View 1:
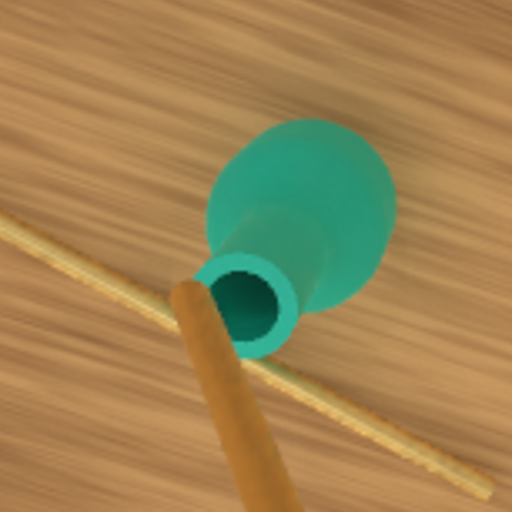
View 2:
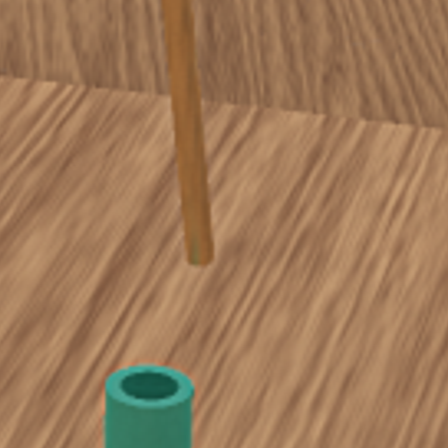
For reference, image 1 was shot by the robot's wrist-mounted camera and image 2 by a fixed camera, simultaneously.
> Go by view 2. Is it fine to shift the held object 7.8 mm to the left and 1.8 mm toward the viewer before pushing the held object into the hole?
Not yet. Swing the held object's tail end 5° to the right and 21° away from the viewer, pivoting on its tip. Then make that move, and push it straight in.
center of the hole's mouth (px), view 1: [241, 306]
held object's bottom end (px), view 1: [190, 298]
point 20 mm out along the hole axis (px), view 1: [210, 353]
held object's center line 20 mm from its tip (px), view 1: [219, 370]
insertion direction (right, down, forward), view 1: [-0.02, -0.30, 0.95]
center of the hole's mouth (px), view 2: [149, 385]
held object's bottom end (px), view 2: [200, 256]
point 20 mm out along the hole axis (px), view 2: [152, 280]
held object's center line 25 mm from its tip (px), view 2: [190, 151]
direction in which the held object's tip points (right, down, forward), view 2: [0.15, 0.70, 0.70]
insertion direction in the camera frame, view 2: [0.03, 0.91, 0.41]
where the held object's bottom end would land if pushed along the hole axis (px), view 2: [196, 382]
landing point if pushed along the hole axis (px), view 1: [230, 249]
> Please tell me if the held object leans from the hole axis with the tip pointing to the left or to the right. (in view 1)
left
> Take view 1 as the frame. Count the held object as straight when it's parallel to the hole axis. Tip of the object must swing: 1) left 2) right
2
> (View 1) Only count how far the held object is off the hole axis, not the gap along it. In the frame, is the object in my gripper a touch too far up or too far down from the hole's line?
up
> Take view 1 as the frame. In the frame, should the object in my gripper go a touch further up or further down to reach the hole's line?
down
